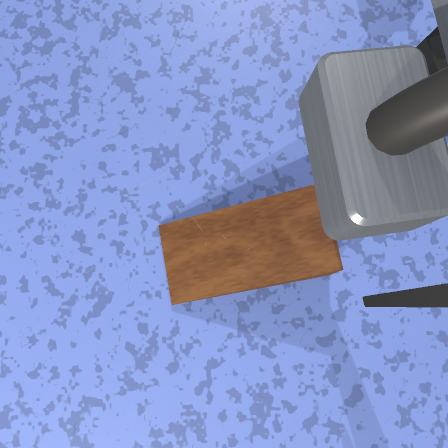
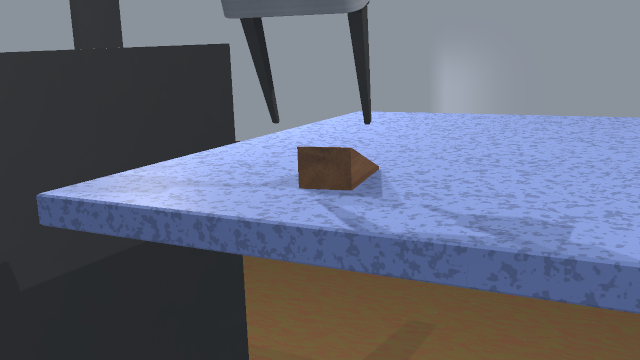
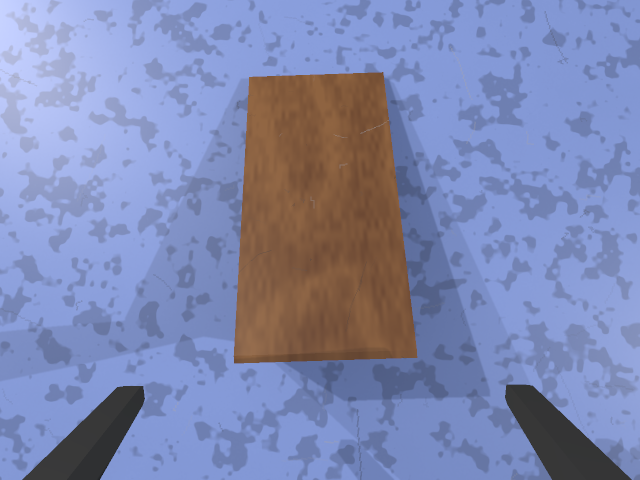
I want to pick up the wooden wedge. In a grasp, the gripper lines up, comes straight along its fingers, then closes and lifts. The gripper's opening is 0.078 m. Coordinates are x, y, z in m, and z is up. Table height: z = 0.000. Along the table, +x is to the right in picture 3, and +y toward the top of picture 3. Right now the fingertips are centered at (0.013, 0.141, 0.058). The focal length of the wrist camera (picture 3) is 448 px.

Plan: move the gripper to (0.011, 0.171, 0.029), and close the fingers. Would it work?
No
